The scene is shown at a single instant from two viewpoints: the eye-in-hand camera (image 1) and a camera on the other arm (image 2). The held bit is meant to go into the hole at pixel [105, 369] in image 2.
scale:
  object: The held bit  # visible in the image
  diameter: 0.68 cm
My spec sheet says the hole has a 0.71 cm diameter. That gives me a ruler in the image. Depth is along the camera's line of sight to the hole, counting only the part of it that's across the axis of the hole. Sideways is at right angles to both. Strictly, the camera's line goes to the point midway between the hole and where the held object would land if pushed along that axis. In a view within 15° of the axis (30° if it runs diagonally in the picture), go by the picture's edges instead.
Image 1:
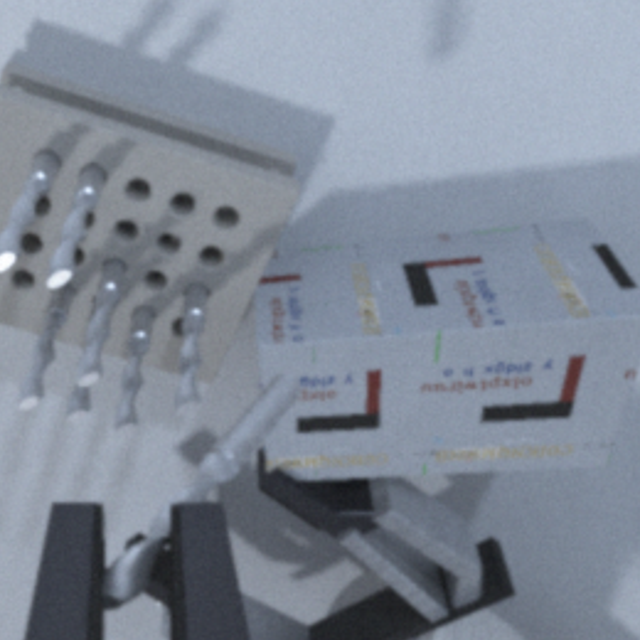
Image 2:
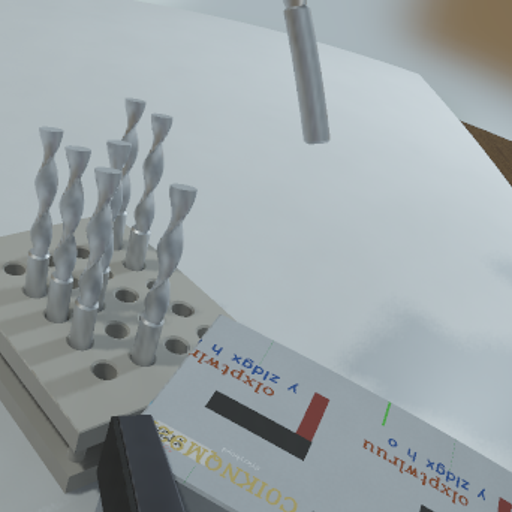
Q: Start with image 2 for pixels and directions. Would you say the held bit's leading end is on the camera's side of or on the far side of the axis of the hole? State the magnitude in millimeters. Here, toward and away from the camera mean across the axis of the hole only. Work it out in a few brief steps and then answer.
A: Image 2: leading end at (317, 143), hole at (105, 369)
Image 1: leading end at (287, 385), hole at (183, 327)
Let g be the gap along the axis, d the offset away from image 2's camera, and s the offset to the right in image 2
s ≈ 37.4 mm
In image 2 it looks 64.2 mm out along the axis: 0.74 g + 0.66 d - 0.09 s = 64.2
In image 1 it looks 10.6 mm out along the axis: 0.57 g - 0.74 d - 0.36 s = 10.6
Solving: g = 71.3 mm, d = 22.4 mm
So: far side, 22.4 mm
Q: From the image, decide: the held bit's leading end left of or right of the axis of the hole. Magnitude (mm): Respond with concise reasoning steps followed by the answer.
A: Leading end at (317, 143), hole at (105, 369)
Gap along the axis ≈ 71.3 mm
Pushed straight in, it lands at (242, 363)
Its miss has a component of 128.5 px right
Scale that way ≈ 3.44 px/mm
Offset = 128.5 / 3.44 = 37.4 mm
So: right, 37.4 mm
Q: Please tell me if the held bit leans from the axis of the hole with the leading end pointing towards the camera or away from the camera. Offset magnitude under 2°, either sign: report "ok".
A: towards
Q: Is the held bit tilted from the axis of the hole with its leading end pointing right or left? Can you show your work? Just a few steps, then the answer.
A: Leading end at (317, 143)
30 mm back along its center line: (298, 19)
If it were straight, that would be at (347, 25)
The difference has a component of 46.6 px left
At about 4.29 px/mm, that's 46.6 / 4.29 = 10.9 mm
Its tail end leans asin(10.9 / 30) = 21° that way, so its leading end points right
So: right
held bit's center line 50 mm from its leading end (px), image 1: (178, 517)
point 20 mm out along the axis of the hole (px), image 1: (179, 365)
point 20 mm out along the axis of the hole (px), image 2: (117, 313)
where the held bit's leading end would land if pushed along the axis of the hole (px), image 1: (276, 231)
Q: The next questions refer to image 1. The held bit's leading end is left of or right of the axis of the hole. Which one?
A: right
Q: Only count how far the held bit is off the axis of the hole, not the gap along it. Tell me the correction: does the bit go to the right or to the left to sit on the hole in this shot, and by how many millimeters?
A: To the left, 27.6 millimeters
